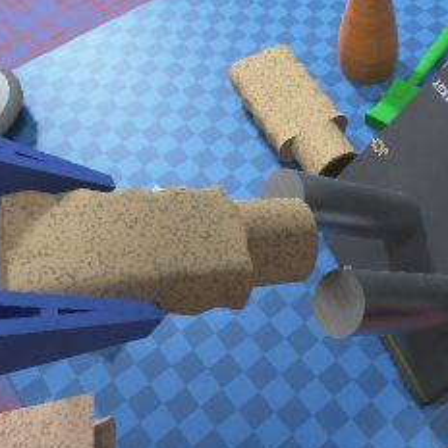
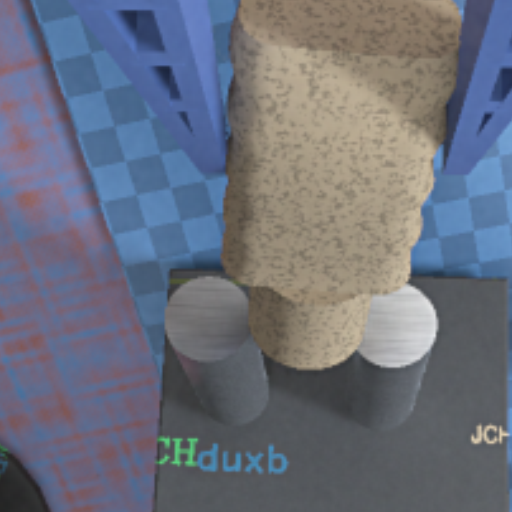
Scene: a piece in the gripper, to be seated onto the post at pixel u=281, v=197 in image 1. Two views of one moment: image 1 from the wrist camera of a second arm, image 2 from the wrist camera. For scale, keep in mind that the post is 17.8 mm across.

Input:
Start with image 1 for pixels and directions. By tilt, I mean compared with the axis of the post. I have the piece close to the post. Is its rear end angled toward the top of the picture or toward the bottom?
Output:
Bottom

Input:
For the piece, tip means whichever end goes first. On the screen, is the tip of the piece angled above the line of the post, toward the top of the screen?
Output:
Yes

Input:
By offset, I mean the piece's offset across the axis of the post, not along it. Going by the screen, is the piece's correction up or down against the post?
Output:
The correction is up on the screen.

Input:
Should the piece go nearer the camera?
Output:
No

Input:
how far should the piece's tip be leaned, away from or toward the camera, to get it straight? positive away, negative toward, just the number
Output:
+17.7°
